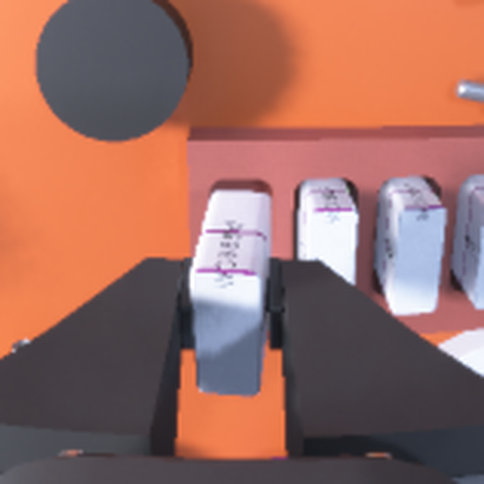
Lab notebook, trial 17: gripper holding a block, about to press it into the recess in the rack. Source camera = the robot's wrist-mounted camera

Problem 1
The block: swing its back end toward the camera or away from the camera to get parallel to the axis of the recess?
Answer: toward

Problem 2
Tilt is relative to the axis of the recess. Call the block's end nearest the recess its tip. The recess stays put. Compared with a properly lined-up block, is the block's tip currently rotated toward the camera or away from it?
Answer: The tip is rotated 9.6° toward the camera.

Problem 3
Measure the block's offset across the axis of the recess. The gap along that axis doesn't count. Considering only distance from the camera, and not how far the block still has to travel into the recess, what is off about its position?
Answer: It is too close to the camera

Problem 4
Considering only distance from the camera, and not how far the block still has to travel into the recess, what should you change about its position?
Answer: Move it farther from the camera

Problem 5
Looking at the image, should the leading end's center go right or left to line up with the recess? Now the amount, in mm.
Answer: 0 mm

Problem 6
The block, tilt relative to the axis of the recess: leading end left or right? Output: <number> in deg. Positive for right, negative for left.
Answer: 5.6

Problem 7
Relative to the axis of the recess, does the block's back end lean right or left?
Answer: left

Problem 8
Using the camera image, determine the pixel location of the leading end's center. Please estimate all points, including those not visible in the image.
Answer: (241, 253)

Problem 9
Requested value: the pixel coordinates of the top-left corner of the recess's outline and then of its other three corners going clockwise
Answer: (207, 178), (274, 178), (272, 299), (209, 299)

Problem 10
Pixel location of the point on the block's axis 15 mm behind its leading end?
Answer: (234, 297)

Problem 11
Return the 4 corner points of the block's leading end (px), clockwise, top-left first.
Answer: (213, 191), (269, 193), (268, 309), (216, 306)

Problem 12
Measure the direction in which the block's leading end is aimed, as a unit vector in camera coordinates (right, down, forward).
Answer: [0.10, -0.33, 0.94]

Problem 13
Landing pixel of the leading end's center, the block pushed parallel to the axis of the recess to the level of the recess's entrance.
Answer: (241, 189)

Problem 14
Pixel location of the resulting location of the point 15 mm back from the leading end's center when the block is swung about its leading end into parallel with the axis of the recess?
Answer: (241, 286)

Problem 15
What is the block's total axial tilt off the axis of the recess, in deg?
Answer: 11.1
